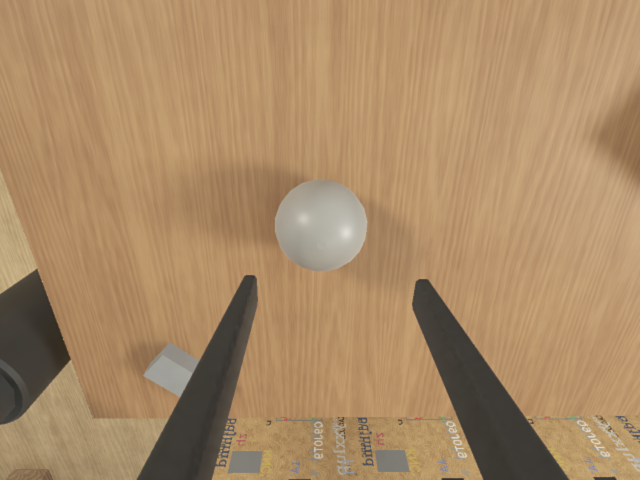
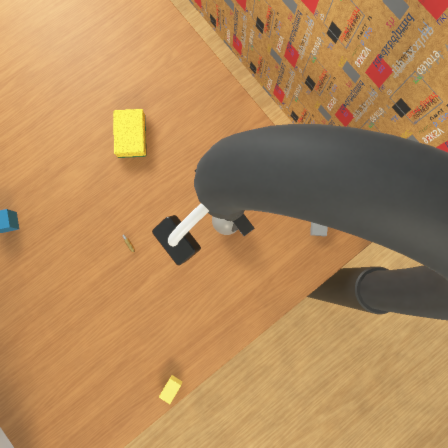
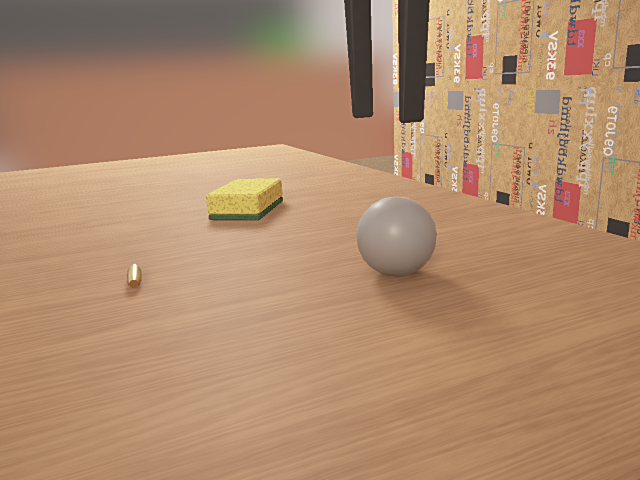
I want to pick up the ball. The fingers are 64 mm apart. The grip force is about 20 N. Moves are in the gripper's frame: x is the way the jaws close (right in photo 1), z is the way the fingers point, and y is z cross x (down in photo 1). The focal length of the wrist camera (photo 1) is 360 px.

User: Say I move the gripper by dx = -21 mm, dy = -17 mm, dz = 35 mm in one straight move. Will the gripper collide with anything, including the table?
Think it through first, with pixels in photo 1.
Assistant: Path of the gripper's tip: (335, 291) to (289, 221)
Height above the table: 109 mm to 75 mm
Nothing is in the way.
Answer: No
